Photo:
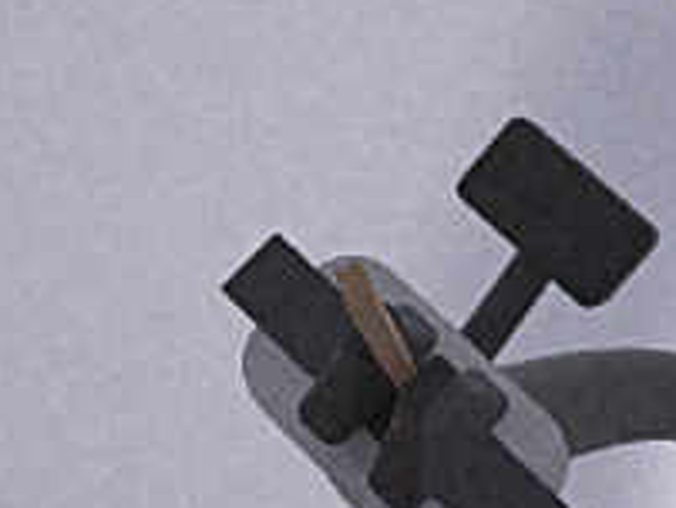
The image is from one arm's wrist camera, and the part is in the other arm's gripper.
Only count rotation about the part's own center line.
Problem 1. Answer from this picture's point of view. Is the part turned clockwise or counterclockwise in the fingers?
Clockwise
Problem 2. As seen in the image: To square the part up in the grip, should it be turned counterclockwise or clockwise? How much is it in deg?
25.2° counterclockwise
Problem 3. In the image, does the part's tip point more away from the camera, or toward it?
Toward
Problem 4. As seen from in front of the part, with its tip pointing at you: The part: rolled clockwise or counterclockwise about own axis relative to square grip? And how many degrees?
25.2° clockwise
